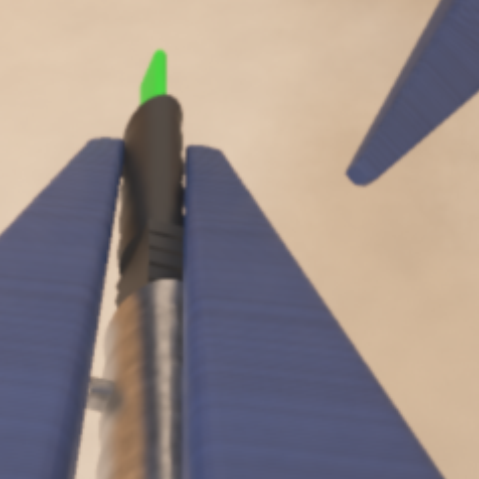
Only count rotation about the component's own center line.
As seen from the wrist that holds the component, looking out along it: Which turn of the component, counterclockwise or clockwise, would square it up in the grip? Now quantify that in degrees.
Counterclockwise, 15.6°
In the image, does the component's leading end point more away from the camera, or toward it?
Away
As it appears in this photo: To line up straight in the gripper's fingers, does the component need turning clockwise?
No
